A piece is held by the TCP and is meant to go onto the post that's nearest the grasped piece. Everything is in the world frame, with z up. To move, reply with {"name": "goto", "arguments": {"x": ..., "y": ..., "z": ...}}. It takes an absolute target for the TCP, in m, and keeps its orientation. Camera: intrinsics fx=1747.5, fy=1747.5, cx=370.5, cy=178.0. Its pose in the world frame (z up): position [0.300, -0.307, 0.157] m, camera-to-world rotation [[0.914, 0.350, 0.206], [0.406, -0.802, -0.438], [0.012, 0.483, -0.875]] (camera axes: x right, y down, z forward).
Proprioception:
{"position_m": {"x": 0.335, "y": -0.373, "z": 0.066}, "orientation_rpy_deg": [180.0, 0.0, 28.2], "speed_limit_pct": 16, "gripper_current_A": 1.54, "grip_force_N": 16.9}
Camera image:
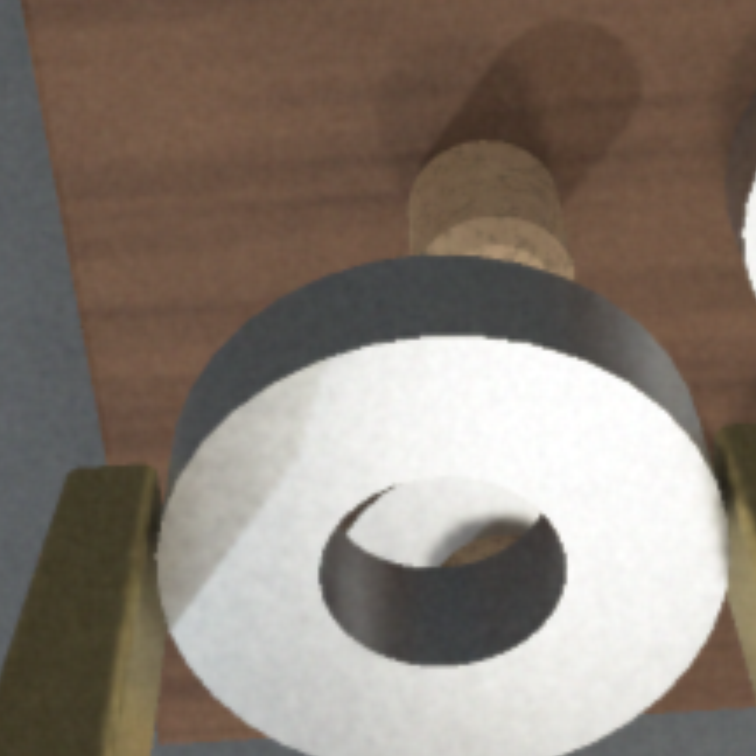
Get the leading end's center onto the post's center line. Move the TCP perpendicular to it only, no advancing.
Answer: {"name": "goto", "arguments": {"x": 0.344, "y": -0.376, "z": 0.066}}

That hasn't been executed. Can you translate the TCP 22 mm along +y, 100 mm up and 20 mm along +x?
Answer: {"name": "goto", "arguments": {"x": 0.355, "y": -0.351, "z": 0.166}}
